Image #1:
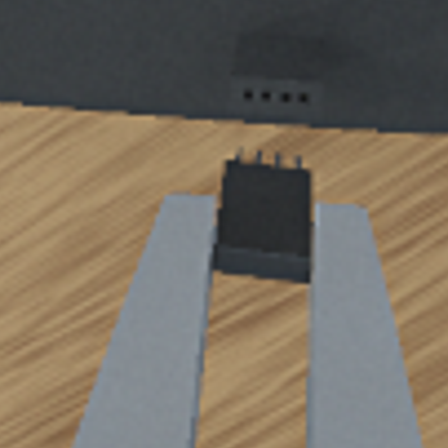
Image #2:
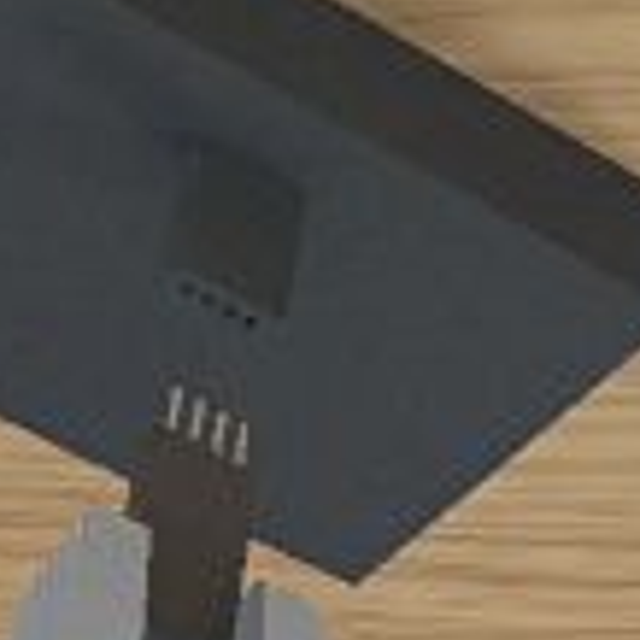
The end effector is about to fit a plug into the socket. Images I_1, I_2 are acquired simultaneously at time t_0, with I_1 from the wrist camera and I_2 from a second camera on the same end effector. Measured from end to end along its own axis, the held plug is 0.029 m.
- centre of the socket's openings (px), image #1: (276, 97)
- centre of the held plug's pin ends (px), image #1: (268, 155)
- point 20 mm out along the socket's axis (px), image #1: (271, 153)
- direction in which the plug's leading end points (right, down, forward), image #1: [-0.01, -0.25, 0.97]
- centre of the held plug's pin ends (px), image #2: (210, 408)
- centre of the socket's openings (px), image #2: (218, 307)
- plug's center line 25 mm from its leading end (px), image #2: (169, 617)
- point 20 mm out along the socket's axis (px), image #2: (186, 458)
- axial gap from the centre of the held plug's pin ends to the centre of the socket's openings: 15.1 mm
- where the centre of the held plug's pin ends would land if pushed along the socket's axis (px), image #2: (233, 296)
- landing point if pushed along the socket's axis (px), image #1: (272, 112)
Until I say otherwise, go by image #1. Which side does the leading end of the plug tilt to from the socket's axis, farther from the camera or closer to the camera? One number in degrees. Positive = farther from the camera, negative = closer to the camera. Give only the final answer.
-3
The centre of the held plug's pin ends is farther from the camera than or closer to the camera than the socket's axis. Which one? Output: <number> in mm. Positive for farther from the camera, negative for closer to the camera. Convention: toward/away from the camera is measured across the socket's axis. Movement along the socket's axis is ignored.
2.3
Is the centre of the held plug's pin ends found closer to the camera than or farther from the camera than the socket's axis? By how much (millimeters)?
farther, 2.3 mm
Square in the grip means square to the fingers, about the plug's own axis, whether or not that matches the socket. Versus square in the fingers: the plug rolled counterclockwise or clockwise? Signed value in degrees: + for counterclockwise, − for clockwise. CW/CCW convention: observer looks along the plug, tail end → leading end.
-4
